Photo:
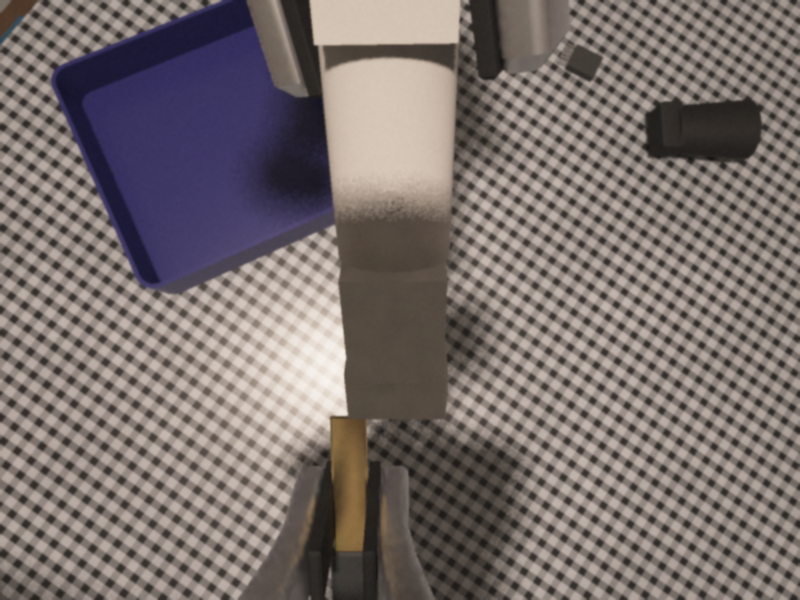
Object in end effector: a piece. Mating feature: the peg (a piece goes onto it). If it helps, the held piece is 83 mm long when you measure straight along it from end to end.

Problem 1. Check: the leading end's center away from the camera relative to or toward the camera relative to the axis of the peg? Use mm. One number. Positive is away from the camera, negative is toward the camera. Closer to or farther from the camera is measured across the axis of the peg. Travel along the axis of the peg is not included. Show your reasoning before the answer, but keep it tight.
Leading end at [397, 395], peg at [348, 417]
Gap along the axis ≈ 3.0 mm
Pushed straight on, it lands at [397, 409]
Its miss has a component of 6.1 px away from the camera
Scale that way ≈ 2.52 px/mm
Offset = 6.1 / 2.52 = 2.4 mm
So: 2.4
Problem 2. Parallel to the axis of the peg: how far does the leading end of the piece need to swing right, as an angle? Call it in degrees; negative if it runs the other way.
-2
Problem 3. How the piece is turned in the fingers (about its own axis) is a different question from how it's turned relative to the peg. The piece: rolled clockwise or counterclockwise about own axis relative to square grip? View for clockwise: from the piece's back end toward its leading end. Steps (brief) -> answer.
Across its leading end, its midline runs from [350, 395] to [444, 395]
Square in the fingers, that would run from [355, 381] to [441, 410]
So it's rolled about 25° counterclockwise
So: Counterclockwise
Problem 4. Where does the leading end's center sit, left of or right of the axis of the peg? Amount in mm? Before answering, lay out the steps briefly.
Leading end at [397, 395], peg at [348, 417]
Gap along the axis ≈ 3.0 mm
Pushed straight on, it lands at [397, 409]
Its miss has a component of 49.2 px right
Scale that way ≈ 5.45 px/mm
Offset = 49.2 / 5.45 = 9.0 mm
So: Right, 9.0 mm
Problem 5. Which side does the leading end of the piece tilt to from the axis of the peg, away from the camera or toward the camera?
Away
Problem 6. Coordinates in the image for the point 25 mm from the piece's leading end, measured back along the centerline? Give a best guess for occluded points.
[394, 284]
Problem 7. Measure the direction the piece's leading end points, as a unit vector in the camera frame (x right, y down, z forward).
[0.01, 0.80, 0.60]
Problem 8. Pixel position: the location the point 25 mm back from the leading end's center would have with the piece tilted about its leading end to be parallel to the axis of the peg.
[397, 262]
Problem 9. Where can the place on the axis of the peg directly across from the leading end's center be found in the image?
[347, 402]
